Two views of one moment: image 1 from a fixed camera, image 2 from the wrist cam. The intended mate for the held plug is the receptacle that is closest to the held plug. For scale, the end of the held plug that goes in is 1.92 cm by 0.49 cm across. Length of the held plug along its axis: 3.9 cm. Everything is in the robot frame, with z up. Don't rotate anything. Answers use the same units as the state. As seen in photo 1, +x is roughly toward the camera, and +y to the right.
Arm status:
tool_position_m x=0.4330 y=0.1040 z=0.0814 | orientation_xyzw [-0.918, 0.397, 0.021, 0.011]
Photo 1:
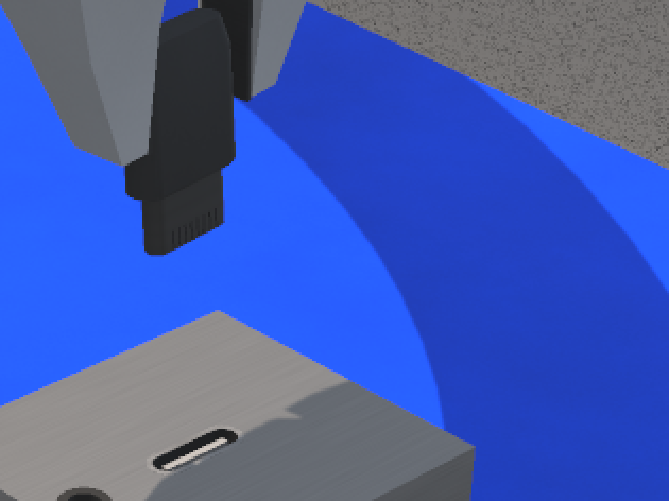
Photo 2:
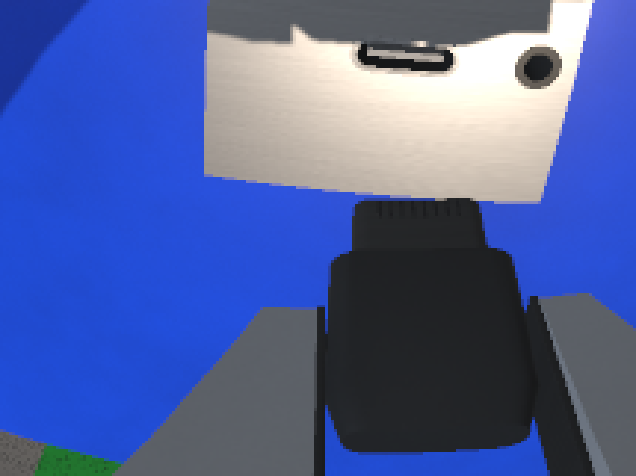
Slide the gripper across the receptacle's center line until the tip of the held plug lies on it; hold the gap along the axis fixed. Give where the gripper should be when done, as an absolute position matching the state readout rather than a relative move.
x=0.4365 y=0.1070 z=0.0814
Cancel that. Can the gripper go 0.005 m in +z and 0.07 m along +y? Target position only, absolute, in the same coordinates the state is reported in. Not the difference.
x=0.4330 y=0.1740 z=0.0864
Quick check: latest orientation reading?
[-0.918, 0.397, 0.021, 0.011]
